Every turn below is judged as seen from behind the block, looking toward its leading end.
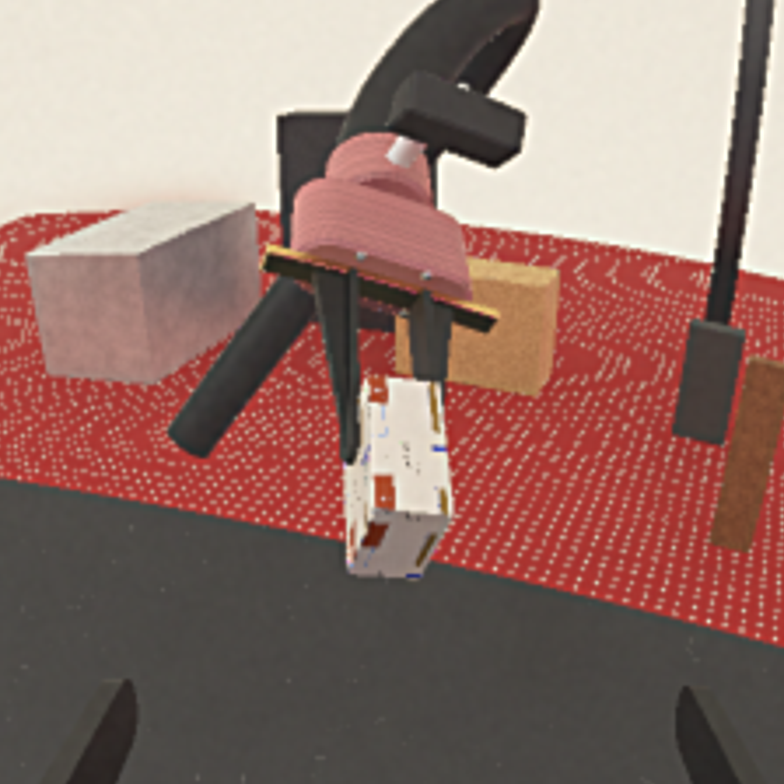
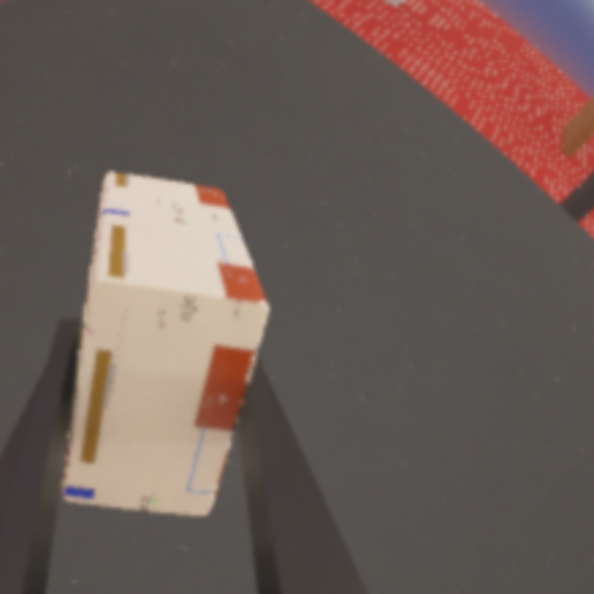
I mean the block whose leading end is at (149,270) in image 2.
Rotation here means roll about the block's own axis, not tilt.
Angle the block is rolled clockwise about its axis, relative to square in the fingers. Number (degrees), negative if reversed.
9
